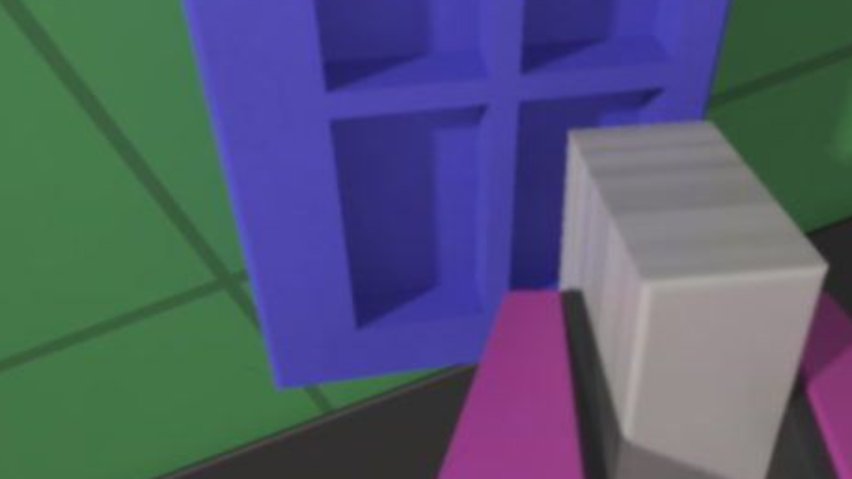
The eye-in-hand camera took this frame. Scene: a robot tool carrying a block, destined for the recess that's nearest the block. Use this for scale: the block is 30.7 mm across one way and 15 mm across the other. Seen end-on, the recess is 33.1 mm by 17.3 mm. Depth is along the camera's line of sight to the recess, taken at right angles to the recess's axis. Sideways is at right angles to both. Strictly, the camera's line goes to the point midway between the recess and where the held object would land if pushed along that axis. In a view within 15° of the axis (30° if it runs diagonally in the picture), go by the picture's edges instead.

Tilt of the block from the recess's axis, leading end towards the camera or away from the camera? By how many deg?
8° away
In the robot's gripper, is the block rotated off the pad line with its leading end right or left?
left
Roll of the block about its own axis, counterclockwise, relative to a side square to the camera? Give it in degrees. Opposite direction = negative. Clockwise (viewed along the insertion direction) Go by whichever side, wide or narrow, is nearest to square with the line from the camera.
-26
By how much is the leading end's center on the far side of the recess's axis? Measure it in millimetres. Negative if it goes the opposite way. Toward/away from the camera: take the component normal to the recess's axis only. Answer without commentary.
-0.9
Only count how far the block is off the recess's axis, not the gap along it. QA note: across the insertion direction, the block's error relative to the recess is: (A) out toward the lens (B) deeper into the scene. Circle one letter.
A
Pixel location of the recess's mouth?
(580, 209)
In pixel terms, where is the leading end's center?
(624, 244)
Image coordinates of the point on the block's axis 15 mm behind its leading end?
(665, 328)
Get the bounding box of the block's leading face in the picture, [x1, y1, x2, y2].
[559, 124, 701, 345]
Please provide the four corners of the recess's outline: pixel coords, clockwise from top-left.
(518, 101), (669, 86), (629, 294), (507, 310)
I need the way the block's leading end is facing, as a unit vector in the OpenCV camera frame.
[-0.12, -0.56, 0.82]
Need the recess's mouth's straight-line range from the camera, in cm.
10.3 cm
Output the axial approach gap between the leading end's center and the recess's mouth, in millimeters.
9.2
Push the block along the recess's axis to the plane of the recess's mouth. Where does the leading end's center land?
(600, 194)
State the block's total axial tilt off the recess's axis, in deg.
8
